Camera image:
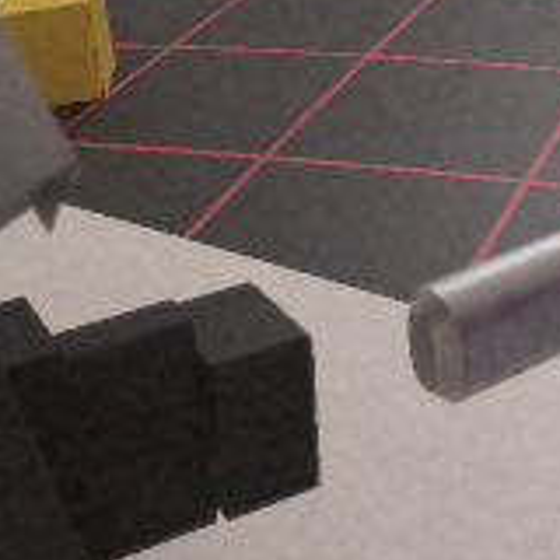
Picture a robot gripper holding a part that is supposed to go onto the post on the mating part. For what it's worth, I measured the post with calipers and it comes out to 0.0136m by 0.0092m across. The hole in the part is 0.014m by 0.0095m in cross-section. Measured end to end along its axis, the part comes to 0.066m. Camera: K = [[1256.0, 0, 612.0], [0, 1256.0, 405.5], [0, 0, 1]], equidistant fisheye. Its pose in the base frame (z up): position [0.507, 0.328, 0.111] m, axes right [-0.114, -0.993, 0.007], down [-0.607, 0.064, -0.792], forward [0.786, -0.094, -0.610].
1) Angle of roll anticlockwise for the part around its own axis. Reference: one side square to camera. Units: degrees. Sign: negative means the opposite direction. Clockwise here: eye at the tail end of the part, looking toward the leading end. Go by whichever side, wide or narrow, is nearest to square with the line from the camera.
-35
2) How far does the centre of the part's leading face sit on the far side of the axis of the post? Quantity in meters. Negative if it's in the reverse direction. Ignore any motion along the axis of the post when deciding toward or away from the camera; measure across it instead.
0.0146
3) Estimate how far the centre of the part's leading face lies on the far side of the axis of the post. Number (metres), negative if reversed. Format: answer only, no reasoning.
0.0146
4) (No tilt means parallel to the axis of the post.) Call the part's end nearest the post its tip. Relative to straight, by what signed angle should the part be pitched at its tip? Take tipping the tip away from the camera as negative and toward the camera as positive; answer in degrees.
+4°
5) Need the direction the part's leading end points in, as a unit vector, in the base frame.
[0.55, -0.83, -0.11]
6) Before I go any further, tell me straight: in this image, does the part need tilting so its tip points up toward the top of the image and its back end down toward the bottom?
Yes
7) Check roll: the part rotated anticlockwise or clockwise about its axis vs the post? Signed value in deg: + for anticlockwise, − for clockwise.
0
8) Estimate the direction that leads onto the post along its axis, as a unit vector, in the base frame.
[0.55, -0.84, 0.00]
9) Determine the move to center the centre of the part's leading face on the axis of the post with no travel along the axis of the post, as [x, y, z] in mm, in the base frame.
[-11.1, -7.3, 6.7]
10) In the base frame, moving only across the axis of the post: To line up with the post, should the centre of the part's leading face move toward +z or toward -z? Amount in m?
+z, 0.0067 m
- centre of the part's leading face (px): (285, 383)
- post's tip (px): (421, 353)
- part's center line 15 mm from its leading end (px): (162, 425)
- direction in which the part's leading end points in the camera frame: [0.76, -0.30, 0.58]
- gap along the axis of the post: 0.0103 m
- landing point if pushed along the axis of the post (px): (364, 349)
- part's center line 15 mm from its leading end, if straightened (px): (164, 437)
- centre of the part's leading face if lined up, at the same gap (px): (335, 391)
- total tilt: 6°
